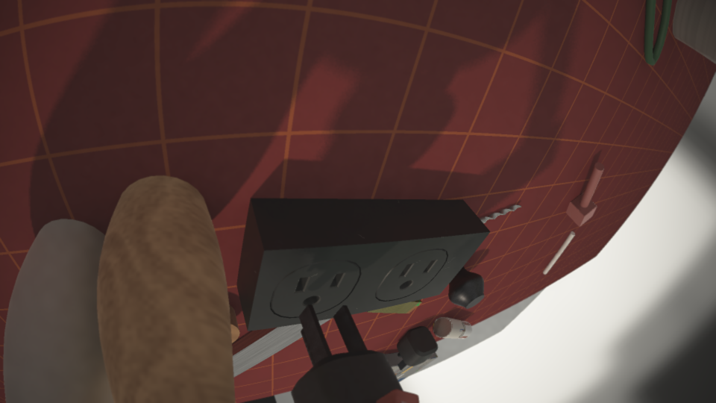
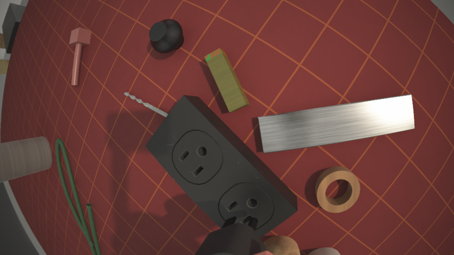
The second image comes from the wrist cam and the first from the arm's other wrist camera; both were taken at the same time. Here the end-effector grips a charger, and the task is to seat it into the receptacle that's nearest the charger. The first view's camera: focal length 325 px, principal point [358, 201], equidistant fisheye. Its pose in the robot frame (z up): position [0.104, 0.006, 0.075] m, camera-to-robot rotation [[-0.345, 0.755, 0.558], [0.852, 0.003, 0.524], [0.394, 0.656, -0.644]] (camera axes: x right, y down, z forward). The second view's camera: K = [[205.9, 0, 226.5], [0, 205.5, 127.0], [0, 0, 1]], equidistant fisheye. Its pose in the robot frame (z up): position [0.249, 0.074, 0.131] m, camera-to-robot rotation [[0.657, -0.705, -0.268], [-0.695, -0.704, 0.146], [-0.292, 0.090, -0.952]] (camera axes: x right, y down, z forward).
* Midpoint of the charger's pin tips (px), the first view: [315, 319]
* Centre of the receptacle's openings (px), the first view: [315, 291]
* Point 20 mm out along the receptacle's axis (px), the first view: [337, 343]
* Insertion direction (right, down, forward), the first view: [-0.39, -0.66, 0.64]
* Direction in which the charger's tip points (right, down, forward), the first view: [-0.38, -0.63, 0.68]
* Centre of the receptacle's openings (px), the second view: [245, 208]
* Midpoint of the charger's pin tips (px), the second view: [245, 223]
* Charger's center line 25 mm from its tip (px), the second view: [232, 252]
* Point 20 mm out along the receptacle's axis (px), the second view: [237, 225]
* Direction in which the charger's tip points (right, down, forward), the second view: [0.30, -0.13, 0.95]
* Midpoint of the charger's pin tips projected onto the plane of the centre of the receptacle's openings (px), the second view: [249, 214]
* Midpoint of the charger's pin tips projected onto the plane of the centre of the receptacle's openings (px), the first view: [304, 291]

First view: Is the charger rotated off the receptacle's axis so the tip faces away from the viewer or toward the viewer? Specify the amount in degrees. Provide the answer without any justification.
Away, 2 degrees

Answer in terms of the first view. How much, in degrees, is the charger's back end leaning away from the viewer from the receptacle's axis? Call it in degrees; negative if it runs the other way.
-2

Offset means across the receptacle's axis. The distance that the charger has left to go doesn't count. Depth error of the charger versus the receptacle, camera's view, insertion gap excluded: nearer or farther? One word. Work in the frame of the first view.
nearer

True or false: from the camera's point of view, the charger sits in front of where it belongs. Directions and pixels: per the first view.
True

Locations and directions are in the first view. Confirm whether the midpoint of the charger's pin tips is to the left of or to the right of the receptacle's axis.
Left

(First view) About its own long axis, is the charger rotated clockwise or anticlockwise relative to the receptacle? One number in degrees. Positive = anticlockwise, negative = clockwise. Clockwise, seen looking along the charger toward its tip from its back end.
-14

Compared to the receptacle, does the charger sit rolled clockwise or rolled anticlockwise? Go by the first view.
Clockwise

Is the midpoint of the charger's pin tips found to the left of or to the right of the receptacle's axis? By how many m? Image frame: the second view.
Right, 0.0036 m
